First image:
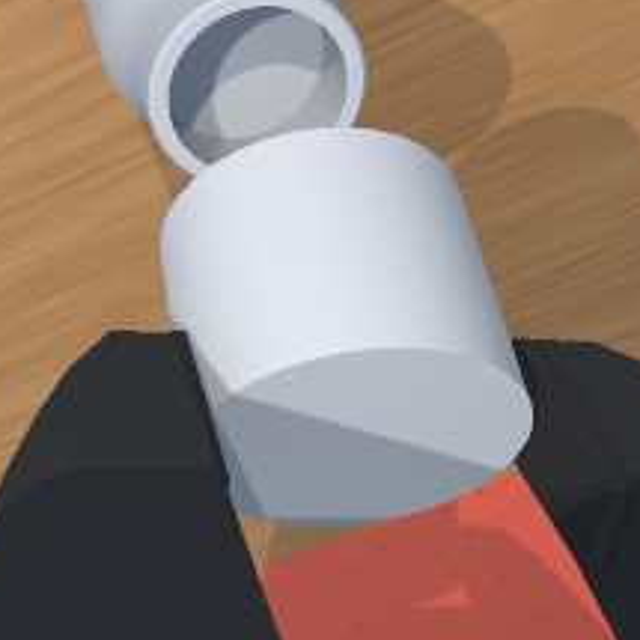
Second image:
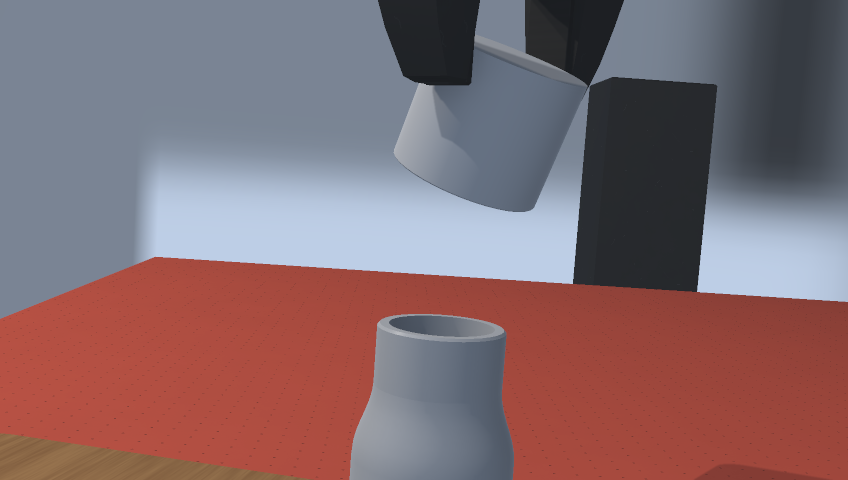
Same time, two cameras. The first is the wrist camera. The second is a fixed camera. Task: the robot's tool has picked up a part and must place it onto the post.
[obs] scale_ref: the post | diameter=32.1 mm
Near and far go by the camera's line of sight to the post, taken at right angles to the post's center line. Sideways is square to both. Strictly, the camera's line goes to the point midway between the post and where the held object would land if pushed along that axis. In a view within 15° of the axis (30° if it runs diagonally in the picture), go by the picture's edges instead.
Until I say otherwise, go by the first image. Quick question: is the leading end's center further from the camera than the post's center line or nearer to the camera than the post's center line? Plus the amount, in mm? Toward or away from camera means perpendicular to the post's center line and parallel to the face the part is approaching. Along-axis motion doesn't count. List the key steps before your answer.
The first image: leading end at (307, 231), post at (257, 93)
The second image: leading end at (464, 178), post at (442, 325)
Let g be the gap along the axis, d the offset away from the first image's camera, and s the offset to the right in the first image
s ≈ -2.9 mm
In the first image it looks 17.8 mm out along the axis: 0.41 g + 0.91 d + 0.02 s = 17.8
In the second image it looks 35.5 mm out along the axis: 0.98 g - 0.02 d + 0.18 s = 35.5
Solving: g = 36.8 mm, d = 3.0 mm
Final answer: Further, 3.0 mm
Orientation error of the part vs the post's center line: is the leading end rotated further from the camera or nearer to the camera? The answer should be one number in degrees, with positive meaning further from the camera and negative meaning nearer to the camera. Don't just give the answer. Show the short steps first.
If it were straight, the part would be seen about 31° from end-on
It's seen about 51° from end-on
Its back end leans 51 - 31 = 20° further from the camera, so its leading end points nearer to the camera
Final answer: -20
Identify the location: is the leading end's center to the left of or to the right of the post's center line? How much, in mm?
Left, 2.9 mm
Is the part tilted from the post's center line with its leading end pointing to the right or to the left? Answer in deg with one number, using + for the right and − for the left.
11
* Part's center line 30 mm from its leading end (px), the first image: (354, 438)
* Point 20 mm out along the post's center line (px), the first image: (287, 146)
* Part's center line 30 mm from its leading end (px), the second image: (512, 59)
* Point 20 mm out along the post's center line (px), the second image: (447, 245)
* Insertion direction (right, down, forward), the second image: [-0.07, 0.99, 0.09]
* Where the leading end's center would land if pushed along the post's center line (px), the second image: (453, 328)
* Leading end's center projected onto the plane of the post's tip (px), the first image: (248, 119)
